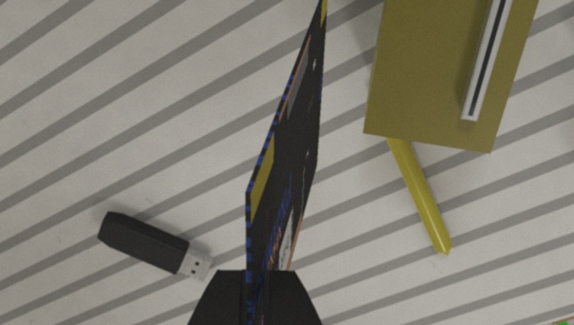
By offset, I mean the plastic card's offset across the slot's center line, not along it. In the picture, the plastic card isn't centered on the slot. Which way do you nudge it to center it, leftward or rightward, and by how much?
Rightward, 44.8 mm

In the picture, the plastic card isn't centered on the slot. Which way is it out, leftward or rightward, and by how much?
Leftward, 44.8 mm

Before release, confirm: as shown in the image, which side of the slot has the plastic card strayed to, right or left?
Left

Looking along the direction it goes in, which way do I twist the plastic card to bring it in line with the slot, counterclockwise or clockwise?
Twist it 4° clockwise.

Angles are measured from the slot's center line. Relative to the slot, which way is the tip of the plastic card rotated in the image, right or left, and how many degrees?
Right, 2 degrees

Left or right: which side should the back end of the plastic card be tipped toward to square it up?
Right

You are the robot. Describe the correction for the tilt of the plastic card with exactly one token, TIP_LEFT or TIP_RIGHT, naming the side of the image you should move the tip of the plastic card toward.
TIP_LEFT

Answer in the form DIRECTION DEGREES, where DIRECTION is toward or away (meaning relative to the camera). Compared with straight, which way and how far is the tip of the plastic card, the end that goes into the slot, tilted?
toward 3

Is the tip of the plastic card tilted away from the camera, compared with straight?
No

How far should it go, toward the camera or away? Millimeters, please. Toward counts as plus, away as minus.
+13.0 mm
